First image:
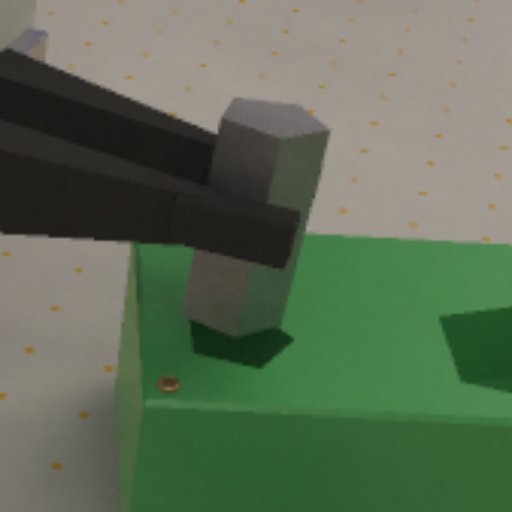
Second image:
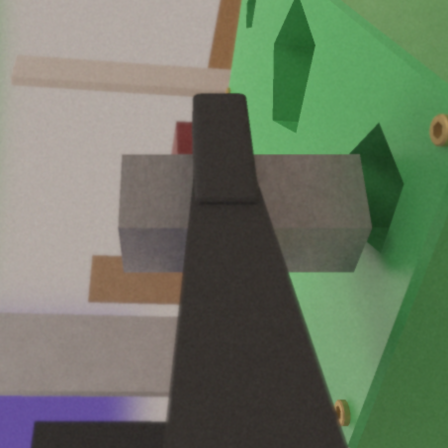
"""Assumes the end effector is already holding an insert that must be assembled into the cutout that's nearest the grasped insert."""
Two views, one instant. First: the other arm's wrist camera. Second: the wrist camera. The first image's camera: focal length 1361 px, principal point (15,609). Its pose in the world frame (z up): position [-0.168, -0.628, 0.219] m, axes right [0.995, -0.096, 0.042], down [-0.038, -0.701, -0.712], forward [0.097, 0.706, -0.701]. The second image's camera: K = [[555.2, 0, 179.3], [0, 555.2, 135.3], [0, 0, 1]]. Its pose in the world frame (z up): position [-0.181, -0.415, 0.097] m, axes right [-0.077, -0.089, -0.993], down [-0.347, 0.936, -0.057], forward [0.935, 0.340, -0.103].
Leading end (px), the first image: (229,312)
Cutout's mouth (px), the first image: (237,336)
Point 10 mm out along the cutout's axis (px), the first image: (244,297)
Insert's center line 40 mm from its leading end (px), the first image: (269,136)
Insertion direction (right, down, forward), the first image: [-0.04, 0.71, 0.70]
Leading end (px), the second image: (350,208)
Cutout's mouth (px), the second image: (370,187)
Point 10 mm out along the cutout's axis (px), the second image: (320,185)
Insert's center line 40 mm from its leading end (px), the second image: (145,208)
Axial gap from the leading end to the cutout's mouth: 3.9 mm
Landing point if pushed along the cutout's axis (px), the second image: (369,209)
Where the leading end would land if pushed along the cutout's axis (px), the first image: (226,327)

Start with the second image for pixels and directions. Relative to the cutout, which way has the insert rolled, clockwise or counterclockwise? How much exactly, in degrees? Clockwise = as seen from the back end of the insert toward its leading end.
Clockwise, 17°

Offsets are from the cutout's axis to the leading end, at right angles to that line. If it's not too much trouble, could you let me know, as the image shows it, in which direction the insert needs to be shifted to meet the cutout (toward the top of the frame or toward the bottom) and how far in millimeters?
Toward the top of the frame, 4.3 mm

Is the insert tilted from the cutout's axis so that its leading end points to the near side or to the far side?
Near side

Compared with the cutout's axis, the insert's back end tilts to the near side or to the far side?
Far side

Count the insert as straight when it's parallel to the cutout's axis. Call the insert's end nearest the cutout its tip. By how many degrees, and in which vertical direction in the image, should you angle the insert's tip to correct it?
3° down

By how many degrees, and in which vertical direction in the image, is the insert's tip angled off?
3° up

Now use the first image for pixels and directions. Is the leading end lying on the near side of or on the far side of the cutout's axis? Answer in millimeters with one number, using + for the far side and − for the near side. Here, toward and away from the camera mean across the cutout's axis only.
3.2

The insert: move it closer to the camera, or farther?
Closer
